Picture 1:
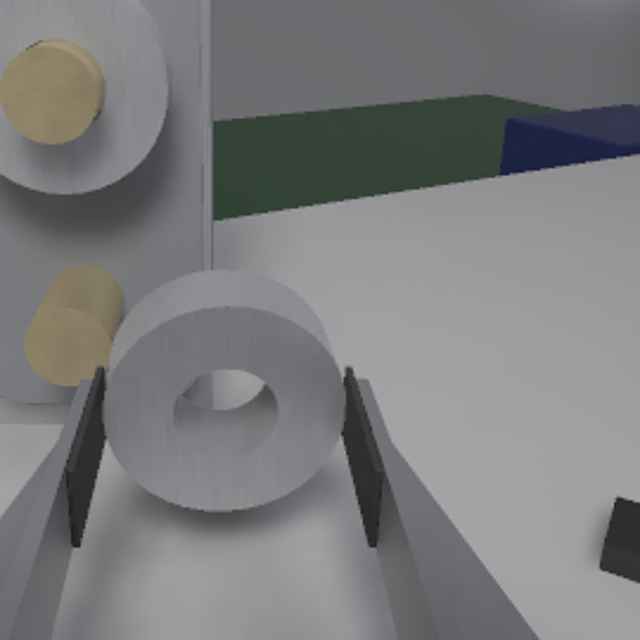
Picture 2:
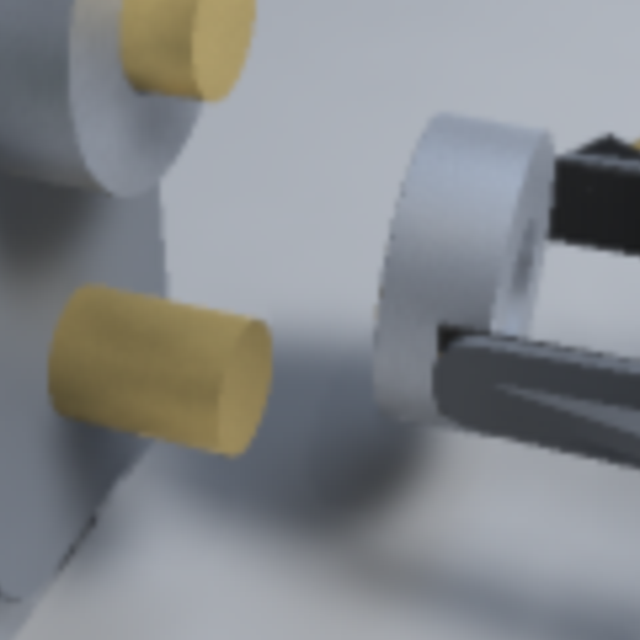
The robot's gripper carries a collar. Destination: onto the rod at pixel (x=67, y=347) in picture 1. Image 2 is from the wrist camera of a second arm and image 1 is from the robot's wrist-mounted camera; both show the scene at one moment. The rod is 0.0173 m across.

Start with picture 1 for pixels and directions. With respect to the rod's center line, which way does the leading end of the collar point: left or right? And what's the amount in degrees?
4 deg left
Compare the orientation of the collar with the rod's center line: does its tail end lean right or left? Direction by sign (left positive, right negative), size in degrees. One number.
-4
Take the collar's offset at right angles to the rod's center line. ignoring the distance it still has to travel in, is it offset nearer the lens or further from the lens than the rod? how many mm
nearer the lens, 7.8 mm
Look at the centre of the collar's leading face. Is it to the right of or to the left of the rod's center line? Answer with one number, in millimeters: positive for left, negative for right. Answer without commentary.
-29.4
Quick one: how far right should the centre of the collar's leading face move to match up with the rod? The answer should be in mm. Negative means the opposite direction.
-29.4
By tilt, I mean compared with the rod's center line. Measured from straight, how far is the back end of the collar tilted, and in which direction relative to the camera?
2°, away from the camera
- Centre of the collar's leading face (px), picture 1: [220, 369]
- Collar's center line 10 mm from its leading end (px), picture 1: [224, 400]
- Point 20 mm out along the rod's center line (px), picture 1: [47, 400]
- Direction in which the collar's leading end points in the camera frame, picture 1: [-0.06, -0.40, 0.91]
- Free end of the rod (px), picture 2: [246, 387]
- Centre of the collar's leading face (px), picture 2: [414, 264]
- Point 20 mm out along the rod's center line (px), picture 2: [400, 420]
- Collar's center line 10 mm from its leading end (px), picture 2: [488, 278]
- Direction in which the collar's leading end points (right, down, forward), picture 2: [-0.96, -0.17, 0.20]
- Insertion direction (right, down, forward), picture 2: [-0.95, -0.15, 0.28]
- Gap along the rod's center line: 11.5 mm
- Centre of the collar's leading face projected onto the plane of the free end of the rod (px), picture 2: [332, 248]
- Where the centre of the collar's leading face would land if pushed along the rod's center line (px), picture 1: [220, 341]
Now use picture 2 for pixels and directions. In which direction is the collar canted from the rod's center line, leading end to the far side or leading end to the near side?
Near side
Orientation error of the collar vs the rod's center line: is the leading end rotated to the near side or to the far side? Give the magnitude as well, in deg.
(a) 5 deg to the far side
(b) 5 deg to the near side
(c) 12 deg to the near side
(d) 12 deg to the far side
b
